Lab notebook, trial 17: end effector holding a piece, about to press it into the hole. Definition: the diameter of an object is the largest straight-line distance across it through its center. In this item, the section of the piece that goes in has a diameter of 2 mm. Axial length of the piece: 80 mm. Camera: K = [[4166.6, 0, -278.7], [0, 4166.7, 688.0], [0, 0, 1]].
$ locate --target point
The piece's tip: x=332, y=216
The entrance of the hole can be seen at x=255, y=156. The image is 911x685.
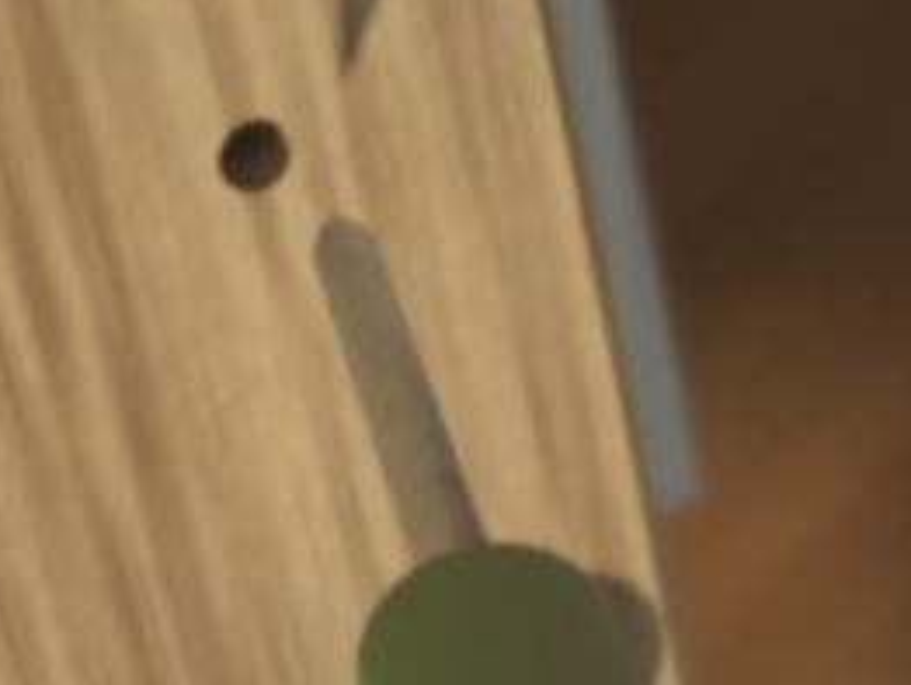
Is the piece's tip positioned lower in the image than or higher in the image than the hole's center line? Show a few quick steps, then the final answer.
Tip at x=332, y=216, hole at x=255, y=156
Gap along the axis ≈ 2.4 mm
Pushed straight in, it lands at x=304, y=186
Its miss has a component of 35.3 px toward the bottom of the picture
Scale that way ≈ 30.54 px/mm
Offset = 35.3 / 30.54 = 1.2 mm
Answer: Lower
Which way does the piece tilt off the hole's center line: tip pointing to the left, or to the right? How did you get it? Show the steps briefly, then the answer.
Tip at x=332, y=216
20 mm back along its center line: x=431, y=499
If it were straight, that would be at x=600, y=501
The difference has a component of 163.3 px to the left
At about 36.01 px/mm, that's 163.3 / 36.01 = 4.5 mm
Its back end leans asin(4.5 / 20) = 13° that way, so its tip points to the right
Answer: Right
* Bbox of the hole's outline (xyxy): [217, 118, 292, 193]
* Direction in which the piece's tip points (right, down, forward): [0.00, -0.47, 0.88]
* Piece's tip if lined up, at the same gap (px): x=282, y=185
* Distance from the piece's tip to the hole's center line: 2.0 mm
